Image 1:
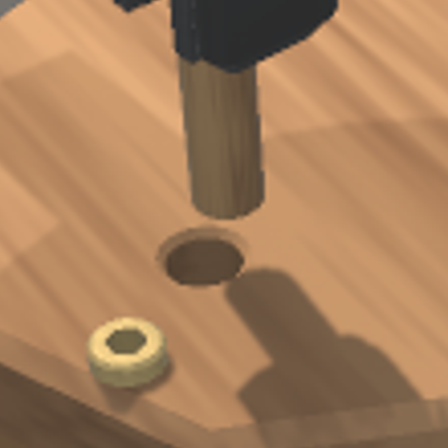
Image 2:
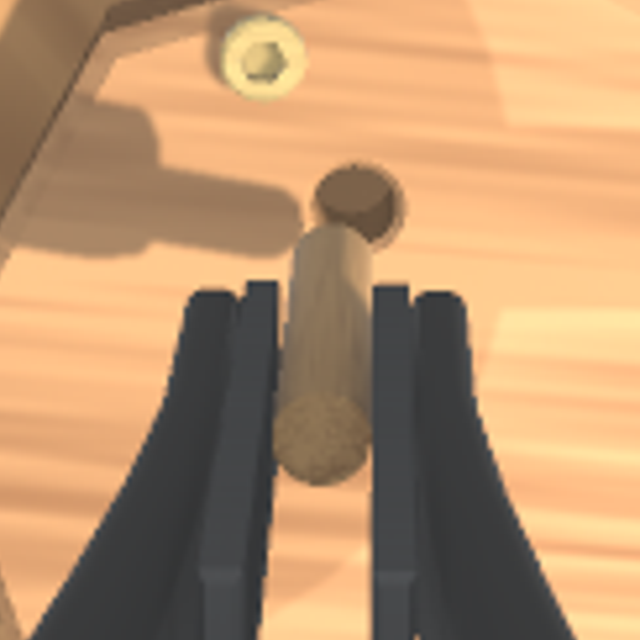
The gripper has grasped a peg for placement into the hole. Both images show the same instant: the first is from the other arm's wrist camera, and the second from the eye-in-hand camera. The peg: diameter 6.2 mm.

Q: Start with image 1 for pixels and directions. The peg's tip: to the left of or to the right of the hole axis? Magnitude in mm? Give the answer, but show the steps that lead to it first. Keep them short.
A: Tip at x=228, y=195, hole at x=203, y=256
Gap along the axis ≈ 6.4 mm
Pushed straight in, it lands at x=233, y=256
Its miss has a component of 29.7 px to the right
Scale that way ≈ 11.8 px/mm
Offset = 29.7 / 11.8 = 2.5 mm
Final answer: 2.5 mm right

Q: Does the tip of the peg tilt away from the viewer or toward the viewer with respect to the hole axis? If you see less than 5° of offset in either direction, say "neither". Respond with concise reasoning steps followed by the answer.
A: Tip at x=228, y=195
10 mm back along its center line: x=219, y=98
If it were straight, that would be at x=219, y=94
The difference has a component of 3.5 px toward the viewer
At about 7.27 px/mm, that's 3.5 / 7.27 = 0.5 mm
Its rear end leans asin(0.5 / 10) = 3° that way, so its tip points away from the viewer
Final answer: neither

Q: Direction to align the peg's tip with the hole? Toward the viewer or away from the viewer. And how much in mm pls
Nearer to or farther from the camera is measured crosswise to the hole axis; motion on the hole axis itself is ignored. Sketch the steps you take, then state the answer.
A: Image 1: tip at x=228, y=195, hole at x=203, y=256
Image 2: tip at x=332, y=263, hole at x=353, y=209
Let g be the gap along the axis, d the offset away from image 1's camera, and s the offset to the right in image 1
s ≈ 2.5 mm
In image 1 it looks 4.7 mm out along the axis: 0.79 g + 0.62 d = 4.7
In image 2 it looks -1.9 mm across the axis (right is positive): 0.8 d - 0.6 s = -1.9
Solving: g = 6.3 mm, d = -0.5 mm
Final answer: 0.5 mm away

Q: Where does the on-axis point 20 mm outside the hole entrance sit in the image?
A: x=183, y=56

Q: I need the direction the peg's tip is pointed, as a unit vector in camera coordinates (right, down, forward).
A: [0.06, 0.66, 0.75]

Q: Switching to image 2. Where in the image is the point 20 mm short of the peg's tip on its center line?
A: x=326, y=368

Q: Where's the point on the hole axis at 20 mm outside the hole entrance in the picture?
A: x=361, y=310

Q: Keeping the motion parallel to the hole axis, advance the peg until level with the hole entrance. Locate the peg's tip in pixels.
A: x=331, y=232

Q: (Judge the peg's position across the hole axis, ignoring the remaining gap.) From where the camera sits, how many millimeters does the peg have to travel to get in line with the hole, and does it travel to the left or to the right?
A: 1.9 mm, to the right

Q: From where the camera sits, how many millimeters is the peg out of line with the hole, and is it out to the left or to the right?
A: 1.9 mm, to the left
